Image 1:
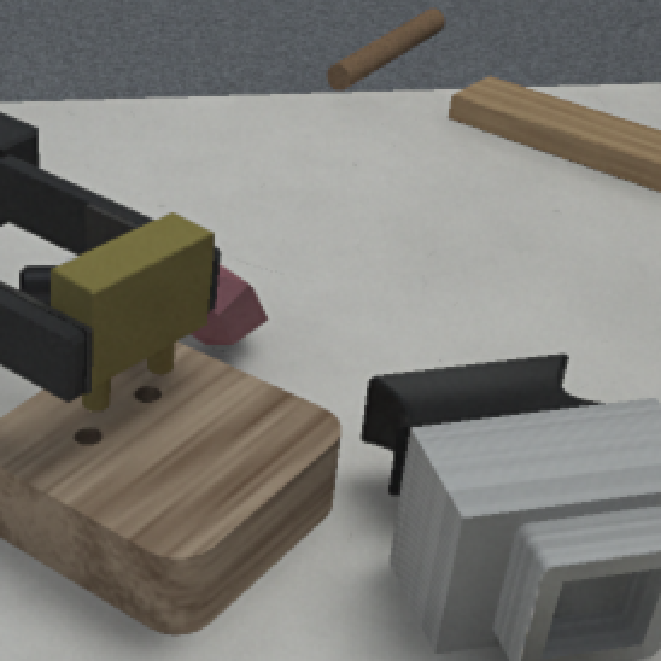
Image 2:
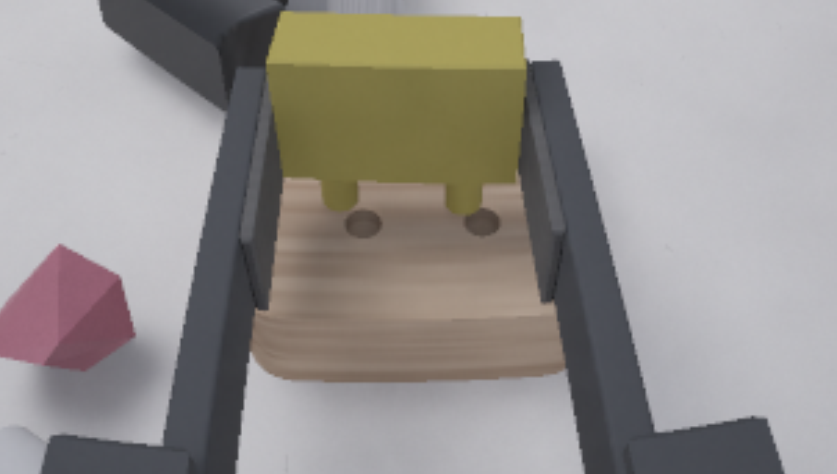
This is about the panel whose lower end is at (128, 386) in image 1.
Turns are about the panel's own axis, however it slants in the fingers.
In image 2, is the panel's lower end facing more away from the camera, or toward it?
Away
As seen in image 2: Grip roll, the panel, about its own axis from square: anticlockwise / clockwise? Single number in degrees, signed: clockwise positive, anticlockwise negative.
4
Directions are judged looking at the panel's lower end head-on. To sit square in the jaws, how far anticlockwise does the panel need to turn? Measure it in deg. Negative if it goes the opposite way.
-4
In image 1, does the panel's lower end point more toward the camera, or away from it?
Away
